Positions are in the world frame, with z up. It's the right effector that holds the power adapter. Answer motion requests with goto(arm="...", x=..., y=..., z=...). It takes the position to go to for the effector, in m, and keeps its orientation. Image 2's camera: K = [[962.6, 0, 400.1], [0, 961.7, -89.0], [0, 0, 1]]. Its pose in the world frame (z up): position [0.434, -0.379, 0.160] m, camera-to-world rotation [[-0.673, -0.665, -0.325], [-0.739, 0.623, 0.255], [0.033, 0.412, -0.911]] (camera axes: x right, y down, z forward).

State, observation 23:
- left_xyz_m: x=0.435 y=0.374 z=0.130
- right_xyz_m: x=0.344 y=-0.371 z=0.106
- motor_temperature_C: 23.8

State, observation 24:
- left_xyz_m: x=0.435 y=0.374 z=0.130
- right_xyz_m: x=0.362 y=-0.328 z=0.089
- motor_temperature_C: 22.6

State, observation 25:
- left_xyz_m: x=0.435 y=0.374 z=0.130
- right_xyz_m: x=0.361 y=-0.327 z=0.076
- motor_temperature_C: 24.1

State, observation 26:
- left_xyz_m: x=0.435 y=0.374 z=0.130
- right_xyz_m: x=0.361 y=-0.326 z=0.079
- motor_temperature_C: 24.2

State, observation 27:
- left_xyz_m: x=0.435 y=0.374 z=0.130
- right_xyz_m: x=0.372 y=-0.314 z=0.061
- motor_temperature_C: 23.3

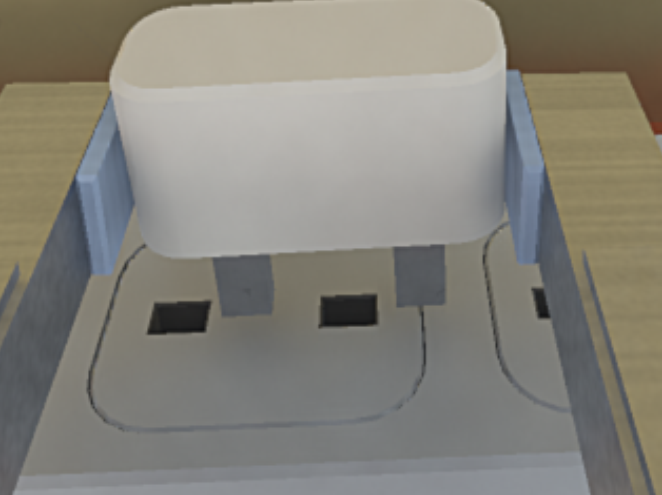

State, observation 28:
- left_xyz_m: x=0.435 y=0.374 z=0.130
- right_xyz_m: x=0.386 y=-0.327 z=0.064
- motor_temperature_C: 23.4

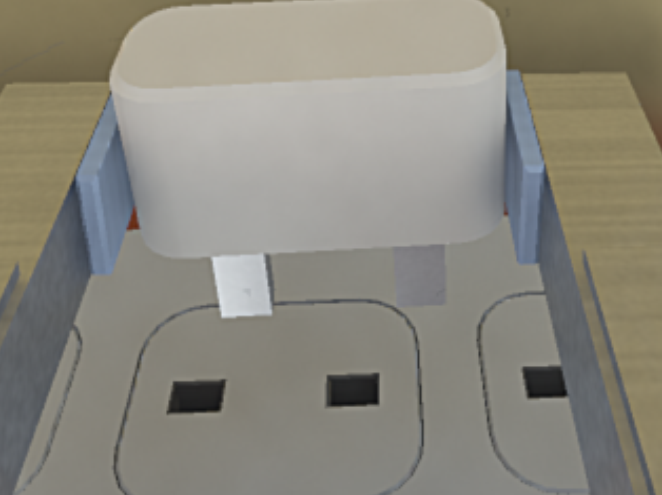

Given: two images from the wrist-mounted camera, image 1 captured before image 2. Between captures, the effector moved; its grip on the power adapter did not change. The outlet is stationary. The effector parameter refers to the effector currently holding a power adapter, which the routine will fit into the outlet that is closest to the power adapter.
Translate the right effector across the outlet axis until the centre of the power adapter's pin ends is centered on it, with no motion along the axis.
goto(arm="right", x=0.392, y=-0.320, z=0.060)

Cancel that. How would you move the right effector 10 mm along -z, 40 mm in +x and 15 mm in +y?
goto(arm="right", x=0.426, y=-0.312, z=0.054)

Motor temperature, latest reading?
23.4 C

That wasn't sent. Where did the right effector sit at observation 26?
x=0.361 y=-0.326 z=0.079
